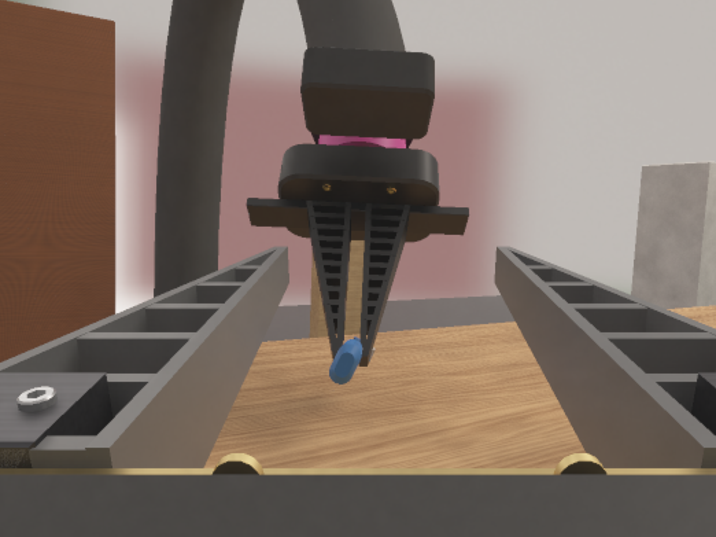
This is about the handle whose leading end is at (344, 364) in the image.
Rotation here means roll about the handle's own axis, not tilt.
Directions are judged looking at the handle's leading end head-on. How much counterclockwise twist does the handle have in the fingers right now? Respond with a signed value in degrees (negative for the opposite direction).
-24
